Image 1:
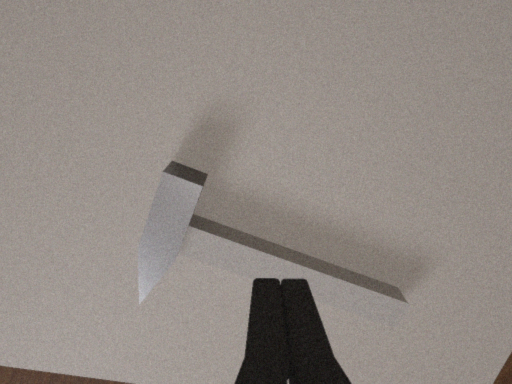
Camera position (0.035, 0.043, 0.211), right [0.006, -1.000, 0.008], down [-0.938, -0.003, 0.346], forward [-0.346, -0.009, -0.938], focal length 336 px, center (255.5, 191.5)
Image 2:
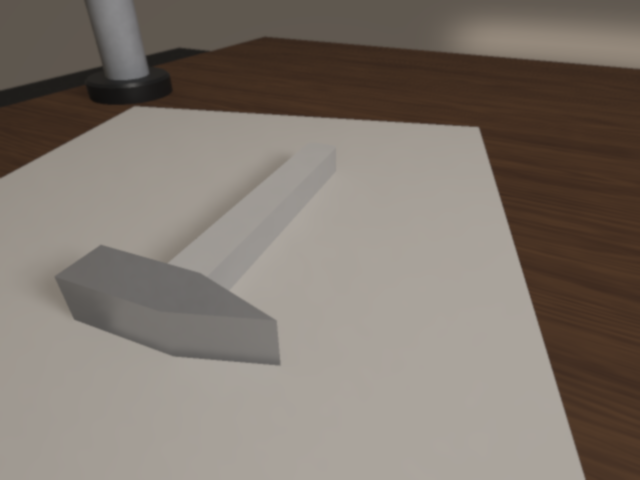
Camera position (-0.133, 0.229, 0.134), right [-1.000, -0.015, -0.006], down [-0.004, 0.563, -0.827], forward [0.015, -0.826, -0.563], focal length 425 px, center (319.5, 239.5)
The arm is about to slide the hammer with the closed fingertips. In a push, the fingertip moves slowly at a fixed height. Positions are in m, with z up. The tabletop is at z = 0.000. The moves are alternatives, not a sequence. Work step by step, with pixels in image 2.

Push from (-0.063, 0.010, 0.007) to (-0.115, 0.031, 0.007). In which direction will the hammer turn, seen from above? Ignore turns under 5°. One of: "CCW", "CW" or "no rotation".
Center of mass: (172, 290)
Path: (209, 208) to (294, 227)
Looking along the push, its line passes 0.073 m left of the center of mass.
Pushing on the left turns it clockwise.
Answer: CW

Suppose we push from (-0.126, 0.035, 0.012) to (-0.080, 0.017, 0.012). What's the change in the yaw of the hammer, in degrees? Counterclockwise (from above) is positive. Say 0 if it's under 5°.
Center of mass: (172, 290)
Path: (313, 224) to (234, 206)
Looking along the push, its line passes 0.073 m right of the center of mass.
Pushing on the right turns it counterclockwise.
Answer: 22

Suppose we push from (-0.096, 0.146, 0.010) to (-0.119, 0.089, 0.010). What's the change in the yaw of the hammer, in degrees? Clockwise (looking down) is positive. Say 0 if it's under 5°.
Center of mass: (172, 290)
Path: (213, 411) to (294, 294)
Looking along the push, its line passes 0.050 m right of the center of mass.
Pushing on the right turns it counterclockwise.
Answer: -34
